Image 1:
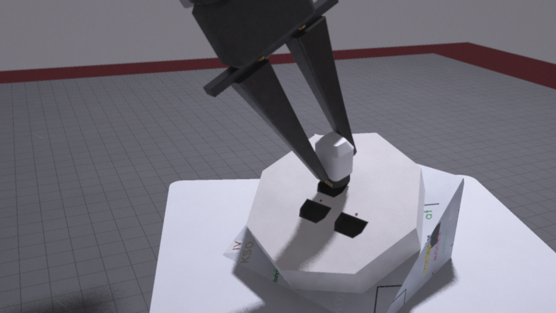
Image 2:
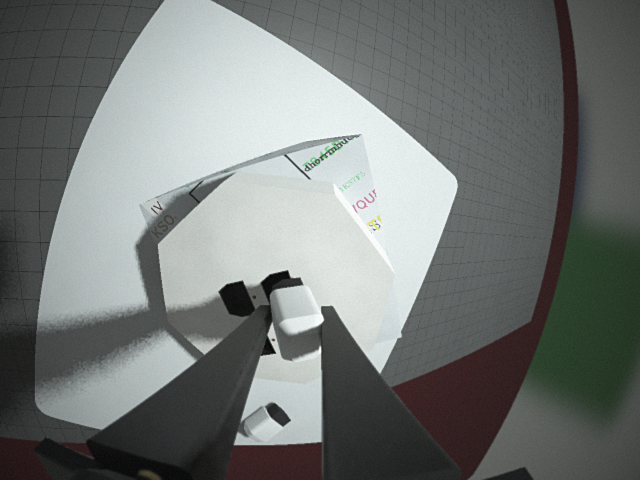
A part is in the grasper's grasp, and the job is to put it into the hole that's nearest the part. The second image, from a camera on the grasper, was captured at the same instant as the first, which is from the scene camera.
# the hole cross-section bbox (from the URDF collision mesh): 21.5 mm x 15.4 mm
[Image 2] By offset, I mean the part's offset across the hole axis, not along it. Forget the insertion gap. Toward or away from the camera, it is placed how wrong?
Too much toward the camera
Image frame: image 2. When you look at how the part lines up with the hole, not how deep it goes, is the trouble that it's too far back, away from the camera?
No
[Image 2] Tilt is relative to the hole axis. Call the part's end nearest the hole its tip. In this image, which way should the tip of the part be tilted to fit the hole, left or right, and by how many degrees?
Right, 17 degrees
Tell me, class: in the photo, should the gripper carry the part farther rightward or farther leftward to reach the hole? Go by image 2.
It should carry it farther leftward.
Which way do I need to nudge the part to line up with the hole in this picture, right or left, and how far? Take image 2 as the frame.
Left, 4.0 mm
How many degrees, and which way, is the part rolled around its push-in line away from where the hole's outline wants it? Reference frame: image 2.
15° clockwise.
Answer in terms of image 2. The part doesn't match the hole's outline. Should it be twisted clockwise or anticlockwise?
anticlockwise
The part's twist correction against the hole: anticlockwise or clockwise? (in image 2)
The twist correction is anticlockwise.
